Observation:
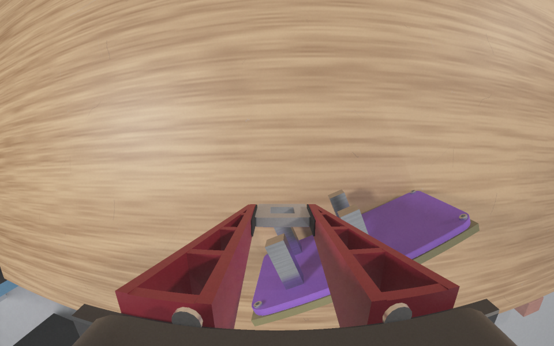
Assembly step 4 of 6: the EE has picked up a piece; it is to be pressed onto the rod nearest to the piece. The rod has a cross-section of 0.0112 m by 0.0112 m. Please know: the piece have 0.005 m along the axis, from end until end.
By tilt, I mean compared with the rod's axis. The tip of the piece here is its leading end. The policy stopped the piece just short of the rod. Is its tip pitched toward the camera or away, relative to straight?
Its tip is pitched away from the camera.
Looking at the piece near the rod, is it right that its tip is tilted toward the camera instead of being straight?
No
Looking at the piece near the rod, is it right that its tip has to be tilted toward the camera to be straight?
Yes
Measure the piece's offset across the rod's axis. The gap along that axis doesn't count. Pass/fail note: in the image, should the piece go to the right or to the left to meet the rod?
To the left
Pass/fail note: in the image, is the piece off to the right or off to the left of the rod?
Off to the right
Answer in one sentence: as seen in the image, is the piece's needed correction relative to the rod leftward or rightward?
Its needed correction is leftward.
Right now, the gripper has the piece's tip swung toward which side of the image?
Left
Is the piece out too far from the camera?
No
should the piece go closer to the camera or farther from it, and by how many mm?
farther from the camera, 9 mm
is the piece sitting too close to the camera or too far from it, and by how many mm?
too close to the camera, 9 mm
